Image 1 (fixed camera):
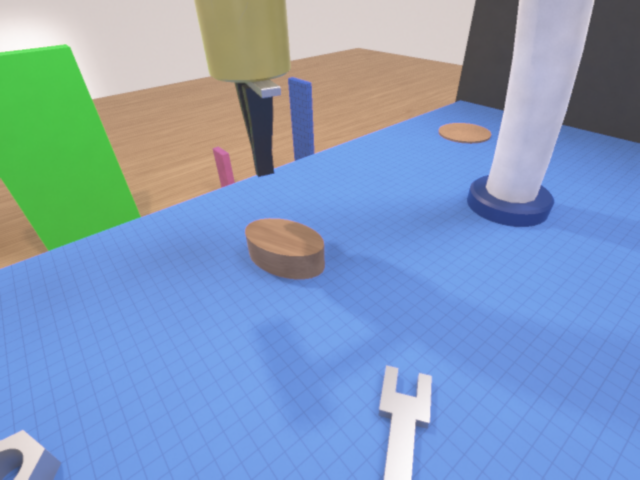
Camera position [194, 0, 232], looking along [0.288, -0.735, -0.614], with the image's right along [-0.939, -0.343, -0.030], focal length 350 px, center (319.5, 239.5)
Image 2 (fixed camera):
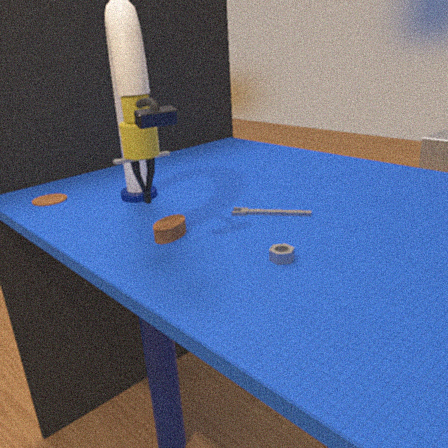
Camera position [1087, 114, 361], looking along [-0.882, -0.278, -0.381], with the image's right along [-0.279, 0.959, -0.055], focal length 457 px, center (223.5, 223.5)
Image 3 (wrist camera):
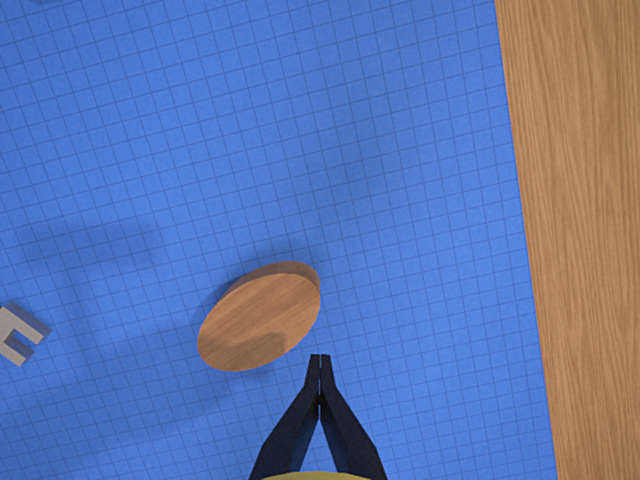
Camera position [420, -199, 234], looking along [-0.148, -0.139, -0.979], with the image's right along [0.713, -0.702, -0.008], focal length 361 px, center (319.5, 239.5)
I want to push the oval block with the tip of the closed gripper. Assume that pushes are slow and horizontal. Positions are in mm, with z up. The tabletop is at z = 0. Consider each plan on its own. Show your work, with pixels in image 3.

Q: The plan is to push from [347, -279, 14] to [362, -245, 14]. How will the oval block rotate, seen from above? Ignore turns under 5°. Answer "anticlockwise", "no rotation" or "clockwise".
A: Center of mass: [261, 314]
Path: [329, 333] to [308, 282]
Looking along the push, its line passes 36 mm right of the center of mass.
Pushing on the right turns it counterclockwise.
Answer: anticlockwise

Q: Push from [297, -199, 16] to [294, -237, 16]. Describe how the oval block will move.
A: Center of mass: [261, 314]
Path: [186, 302] to [227, 343]
Looking along the push, its line passes 31 mm right of the center of mass.
Pushing on the right turns it counterclockwise.
Answer: It slides, and turns counterclockwise by about 30° (seen from above).

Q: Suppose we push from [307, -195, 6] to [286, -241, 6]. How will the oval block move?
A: Center of mass: [261, 314]
Path: [197, 282] to [228, 348]
Looking along the push, its line passes 34 mm right of the center of mass.
Pushing on the right turns it counterclockwise.
Answer: It slides, and turns counterclockwise by about 30° (seen from above).
